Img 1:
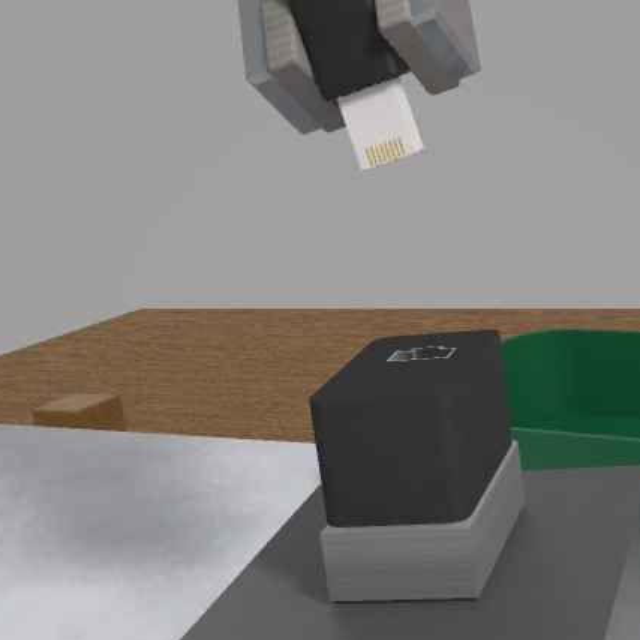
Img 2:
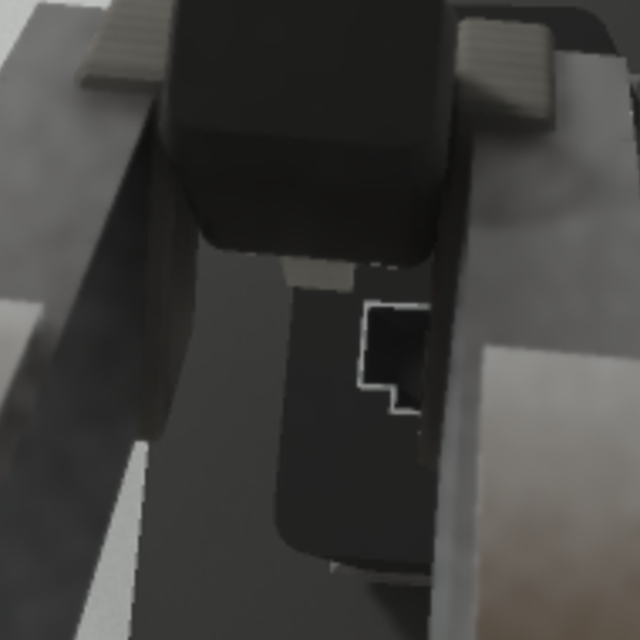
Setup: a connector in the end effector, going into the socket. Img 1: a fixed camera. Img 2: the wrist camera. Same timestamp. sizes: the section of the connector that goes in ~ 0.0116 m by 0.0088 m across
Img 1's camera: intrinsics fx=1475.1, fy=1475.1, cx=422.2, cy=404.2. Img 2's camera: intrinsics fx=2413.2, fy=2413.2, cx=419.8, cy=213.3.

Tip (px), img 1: (393, 160)
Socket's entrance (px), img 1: (421, 354)
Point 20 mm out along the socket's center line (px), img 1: (409, 259)
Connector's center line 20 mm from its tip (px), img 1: (359, 62)
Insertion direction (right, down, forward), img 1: [0.12, 0.96, 0.25]
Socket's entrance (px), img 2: (429, 348)
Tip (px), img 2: (327, 219)
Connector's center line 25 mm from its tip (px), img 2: (318, 152)
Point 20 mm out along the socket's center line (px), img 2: (384, 313)
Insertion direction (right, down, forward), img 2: [0.20, 0.20, 0.96]
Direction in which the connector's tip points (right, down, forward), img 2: [-0.02, 0.18, 0.98]
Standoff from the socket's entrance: 40.6 mm
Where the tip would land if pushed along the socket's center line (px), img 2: (428, 306)
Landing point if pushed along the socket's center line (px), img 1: (418, 359)
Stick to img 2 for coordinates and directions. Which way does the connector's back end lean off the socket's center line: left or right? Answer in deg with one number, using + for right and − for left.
+12.3
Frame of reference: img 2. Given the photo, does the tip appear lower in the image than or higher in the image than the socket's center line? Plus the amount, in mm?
Higher, 3.9 mm
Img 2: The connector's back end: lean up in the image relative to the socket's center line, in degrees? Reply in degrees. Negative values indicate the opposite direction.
-1.4
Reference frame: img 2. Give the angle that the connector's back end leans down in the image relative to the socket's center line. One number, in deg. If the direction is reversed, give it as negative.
+1.4
